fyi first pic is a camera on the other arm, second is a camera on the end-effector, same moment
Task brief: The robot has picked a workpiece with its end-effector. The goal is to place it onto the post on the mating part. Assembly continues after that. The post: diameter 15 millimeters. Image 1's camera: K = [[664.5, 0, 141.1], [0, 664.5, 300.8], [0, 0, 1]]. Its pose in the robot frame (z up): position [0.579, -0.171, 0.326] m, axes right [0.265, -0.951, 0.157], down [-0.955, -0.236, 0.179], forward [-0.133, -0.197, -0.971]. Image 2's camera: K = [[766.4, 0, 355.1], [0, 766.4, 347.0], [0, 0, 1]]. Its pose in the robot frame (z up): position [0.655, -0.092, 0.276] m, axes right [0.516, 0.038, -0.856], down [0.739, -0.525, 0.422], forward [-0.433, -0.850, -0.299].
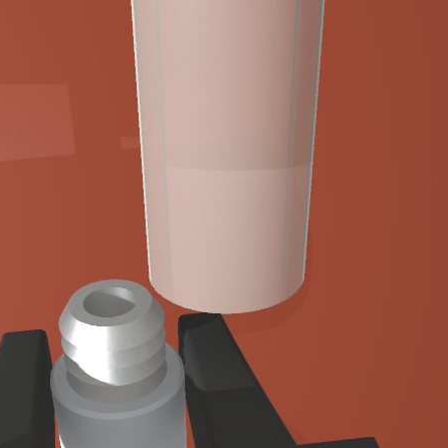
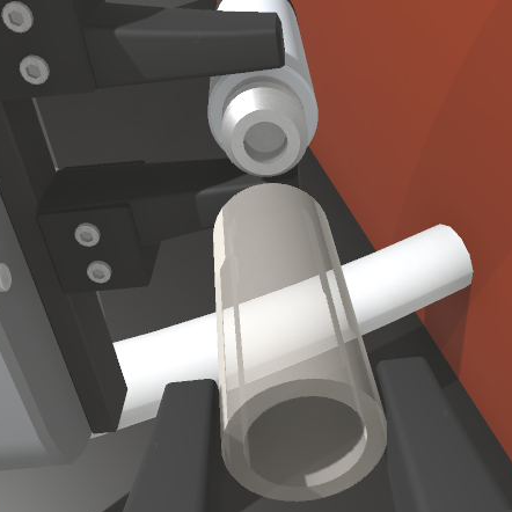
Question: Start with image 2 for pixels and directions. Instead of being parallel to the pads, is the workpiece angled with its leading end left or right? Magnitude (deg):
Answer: Left, 2.3°

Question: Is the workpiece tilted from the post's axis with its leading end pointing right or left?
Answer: Left

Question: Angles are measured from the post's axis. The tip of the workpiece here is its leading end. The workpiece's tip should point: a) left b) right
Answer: b

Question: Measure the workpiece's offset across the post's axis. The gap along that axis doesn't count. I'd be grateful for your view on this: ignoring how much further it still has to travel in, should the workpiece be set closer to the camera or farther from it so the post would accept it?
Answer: closer
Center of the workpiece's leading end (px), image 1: (225, 273)
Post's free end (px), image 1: (110, 301)
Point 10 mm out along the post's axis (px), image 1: (103, 238)
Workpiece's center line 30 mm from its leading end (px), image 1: (226, 39)
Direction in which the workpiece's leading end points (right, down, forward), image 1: [0.06, 0.85, 0.52]
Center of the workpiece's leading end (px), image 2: (271, 236)
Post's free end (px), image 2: (265, 143)
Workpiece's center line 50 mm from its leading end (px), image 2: (302, 423)
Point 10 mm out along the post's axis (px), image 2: (267, 167)
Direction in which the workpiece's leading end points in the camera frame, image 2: [-0.16, -0.59, 0.79]
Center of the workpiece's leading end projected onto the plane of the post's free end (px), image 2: (271, 226)
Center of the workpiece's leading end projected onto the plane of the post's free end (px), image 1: (225, 295)

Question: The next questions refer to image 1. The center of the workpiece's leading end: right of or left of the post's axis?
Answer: Right
